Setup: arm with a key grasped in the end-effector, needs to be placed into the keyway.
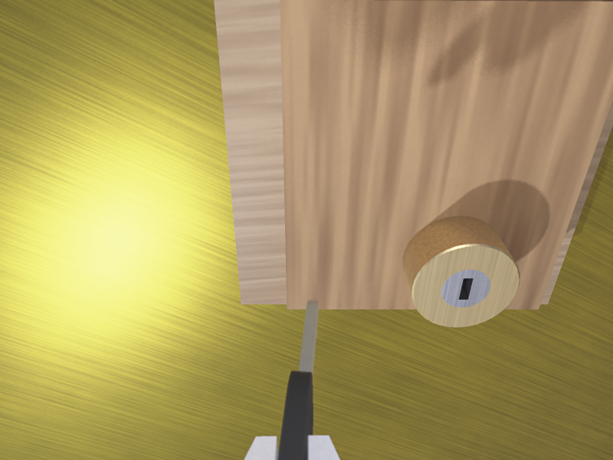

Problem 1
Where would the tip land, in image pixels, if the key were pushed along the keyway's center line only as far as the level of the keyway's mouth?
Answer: (311, 235)
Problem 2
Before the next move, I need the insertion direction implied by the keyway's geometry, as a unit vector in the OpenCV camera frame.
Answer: [-0.01, -0.53, 0.85]
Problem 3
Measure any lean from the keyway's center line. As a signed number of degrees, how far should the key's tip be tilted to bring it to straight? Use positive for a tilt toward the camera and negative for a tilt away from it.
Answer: -8°
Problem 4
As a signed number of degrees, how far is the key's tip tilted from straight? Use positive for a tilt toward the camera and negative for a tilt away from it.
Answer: +8°
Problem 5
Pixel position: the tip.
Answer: (313, 303)
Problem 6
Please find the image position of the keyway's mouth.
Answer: (465, 289)
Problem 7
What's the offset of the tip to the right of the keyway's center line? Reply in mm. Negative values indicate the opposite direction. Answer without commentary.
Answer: -33.8
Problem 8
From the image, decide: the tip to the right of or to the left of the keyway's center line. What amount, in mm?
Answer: 33.8 mm left
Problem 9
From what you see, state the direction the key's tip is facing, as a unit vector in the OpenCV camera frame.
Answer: [0.09, -0.68, 0.73]
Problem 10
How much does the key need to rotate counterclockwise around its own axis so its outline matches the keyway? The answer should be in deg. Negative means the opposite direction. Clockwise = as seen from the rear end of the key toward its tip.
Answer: -1
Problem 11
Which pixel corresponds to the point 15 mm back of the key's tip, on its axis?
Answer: (306, 370)
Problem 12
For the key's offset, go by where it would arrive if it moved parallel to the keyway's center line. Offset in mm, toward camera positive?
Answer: 28.5 mm
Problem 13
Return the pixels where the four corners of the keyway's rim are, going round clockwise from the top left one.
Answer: (463, 278), (473, 278), (468, 299), (458, 299)
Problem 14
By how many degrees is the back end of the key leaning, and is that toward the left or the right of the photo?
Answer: 9°, toward the left.
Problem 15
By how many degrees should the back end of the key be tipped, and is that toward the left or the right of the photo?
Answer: 9°, toward the right.
